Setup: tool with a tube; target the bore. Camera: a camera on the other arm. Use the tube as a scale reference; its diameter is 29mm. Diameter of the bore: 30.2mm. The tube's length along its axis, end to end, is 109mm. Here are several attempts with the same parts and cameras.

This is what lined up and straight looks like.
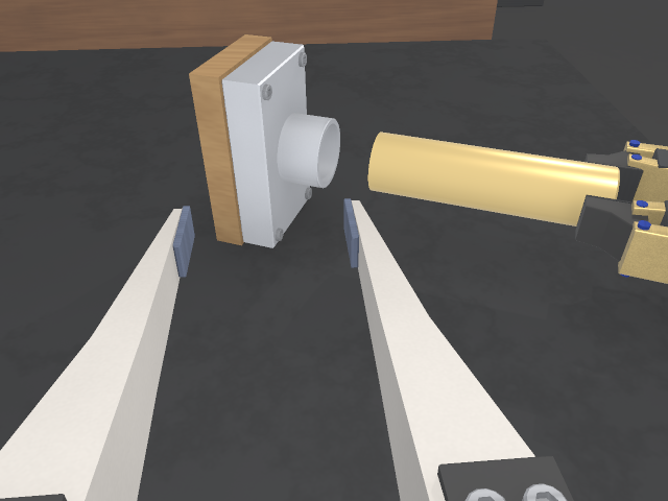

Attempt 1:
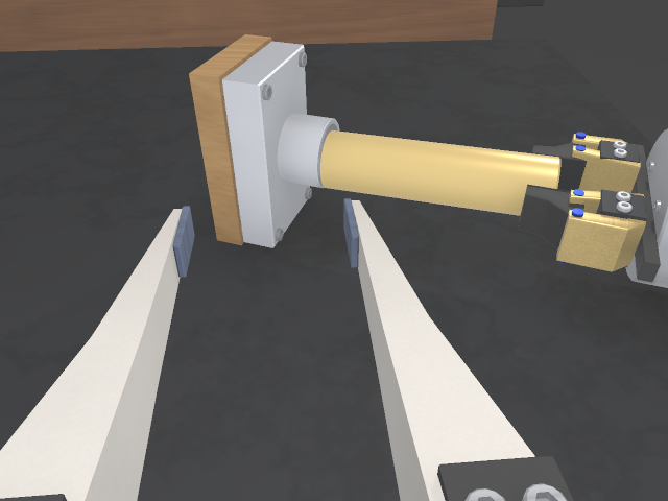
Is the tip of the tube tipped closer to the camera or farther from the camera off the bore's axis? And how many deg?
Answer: closer, 1 degree
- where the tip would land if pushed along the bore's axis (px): (328, 159)
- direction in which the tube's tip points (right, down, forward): [-0.95, -0.17, 0.25]
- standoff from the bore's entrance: 0.7 mm

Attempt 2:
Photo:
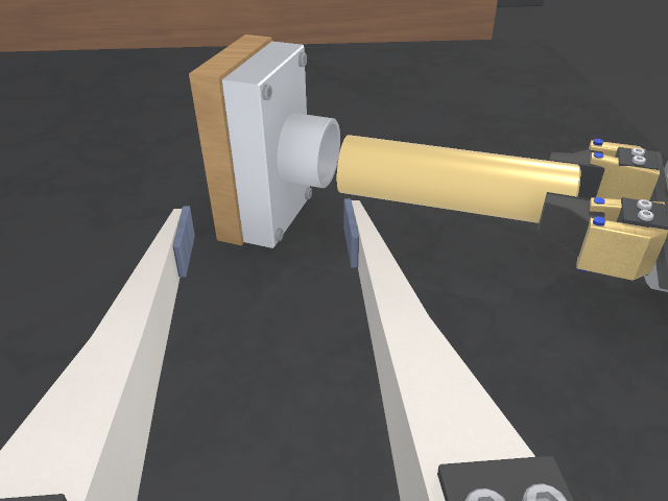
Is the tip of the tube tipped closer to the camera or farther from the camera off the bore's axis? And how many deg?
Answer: closer, 3 degrees
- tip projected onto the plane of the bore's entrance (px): (327, 161)
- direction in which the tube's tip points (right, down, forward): [-0.96, -0.17, 0.22]
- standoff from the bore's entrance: 9.4 mm

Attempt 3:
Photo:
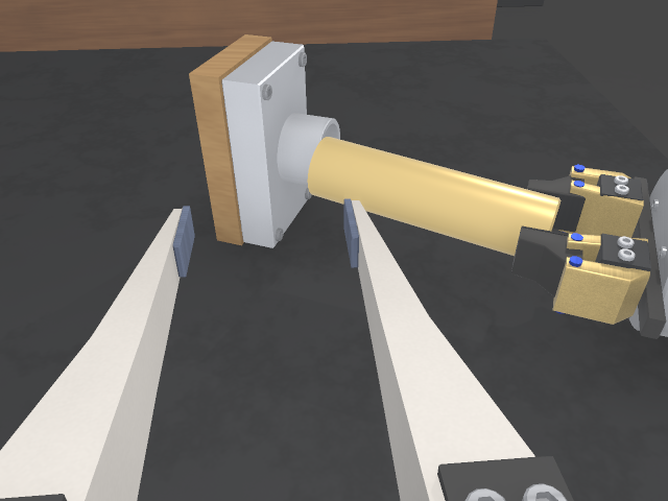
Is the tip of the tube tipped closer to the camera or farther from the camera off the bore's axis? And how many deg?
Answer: farther, 3 degrees
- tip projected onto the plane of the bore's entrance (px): (317, 165)
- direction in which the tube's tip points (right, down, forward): [-0.90, -0.30, 0.30]
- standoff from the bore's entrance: 1.8 mm

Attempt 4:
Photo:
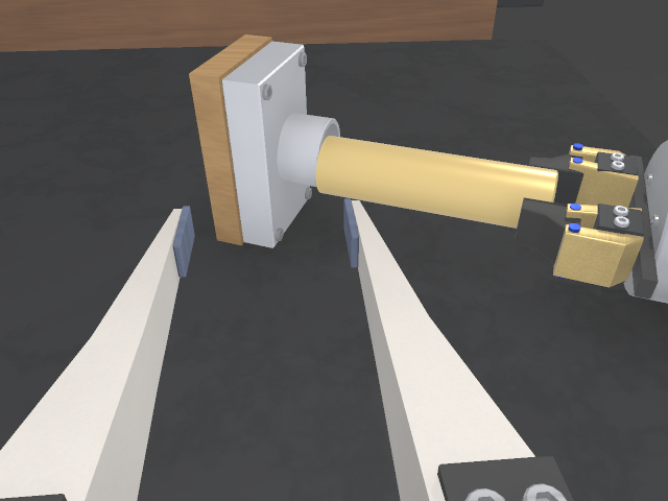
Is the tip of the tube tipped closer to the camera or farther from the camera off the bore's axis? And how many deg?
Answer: 0 degrees
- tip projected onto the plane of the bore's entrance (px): (325, 164)
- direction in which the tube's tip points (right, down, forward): [-0.94, -0.20, 0.26]
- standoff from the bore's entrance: 0.1 mm

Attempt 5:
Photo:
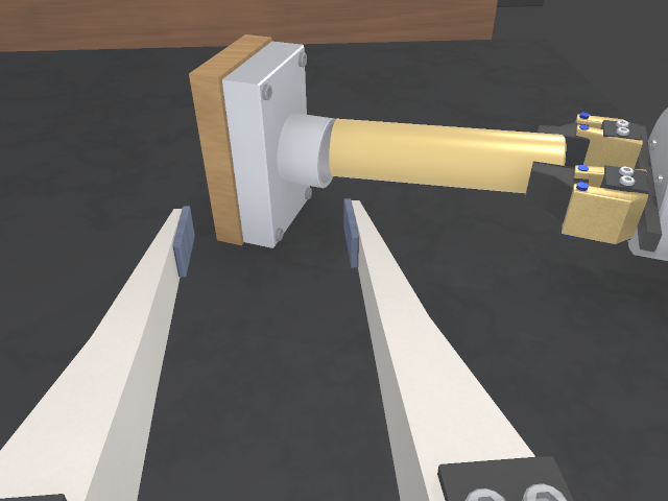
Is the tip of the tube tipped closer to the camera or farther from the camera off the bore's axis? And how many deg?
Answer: closer, 6 degrees
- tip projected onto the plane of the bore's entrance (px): (331, 147)
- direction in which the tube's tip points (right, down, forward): [-0.98, -0.11, 0.18]
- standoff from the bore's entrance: 1.9 mm

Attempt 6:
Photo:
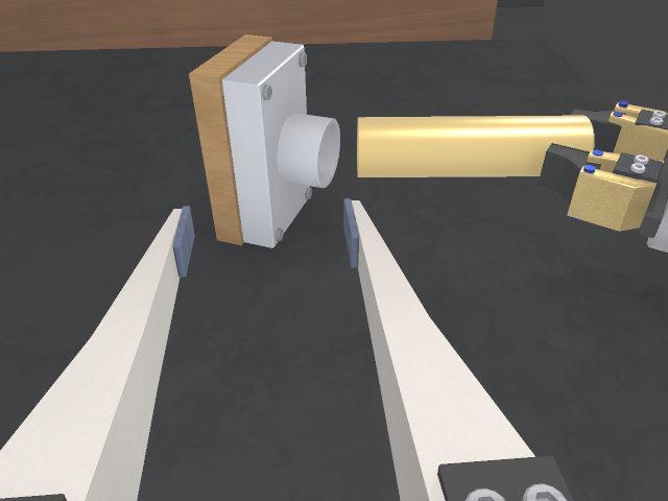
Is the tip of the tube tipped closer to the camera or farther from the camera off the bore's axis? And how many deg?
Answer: closer, 16 degrees
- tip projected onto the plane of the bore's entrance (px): (326, 142)
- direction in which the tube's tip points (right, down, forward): [-1.00, 0.00, 0.01]
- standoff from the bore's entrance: 16.0 mm

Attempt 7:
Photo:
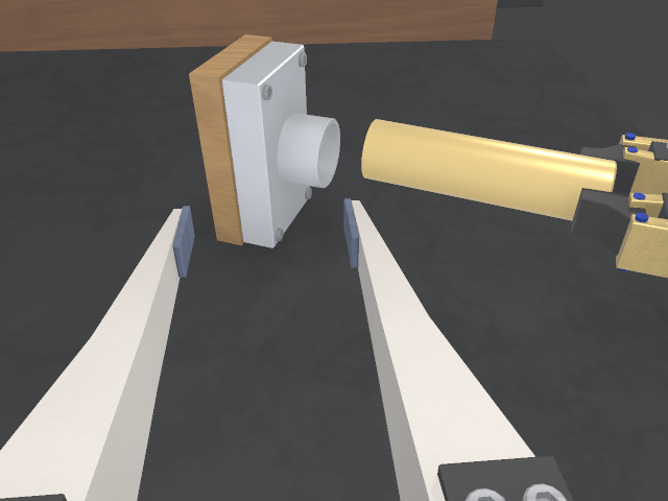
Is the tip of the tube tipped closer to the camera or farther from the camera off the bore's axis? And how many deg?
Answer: farther, 1 degree
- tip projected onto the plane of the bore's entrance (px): (329, 142)
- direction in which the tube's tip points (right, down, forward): [-0.93, -0.23, 0.28]
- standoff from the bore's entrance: 22.0 mm
